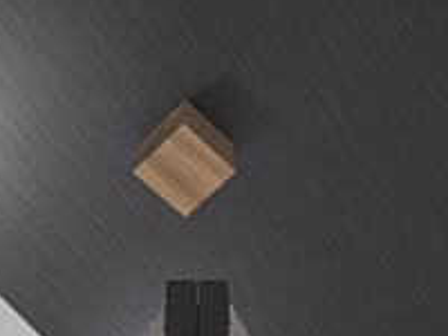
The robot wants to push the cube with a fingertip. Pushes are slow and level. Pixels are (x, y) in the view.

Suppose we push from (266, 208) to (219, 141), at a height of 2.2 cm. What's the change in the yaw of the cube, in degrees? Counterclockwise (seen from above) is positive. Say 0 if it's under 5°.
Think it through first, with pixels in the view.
In the view, it goes mostly up.
The center of mass is at (185, 157). Projected to the push's height, it's at (184, 161).
The push's line passes right of the center of mass.
Pushing up, right of the center of mass, turns it counterclockwise.
Answer: 44
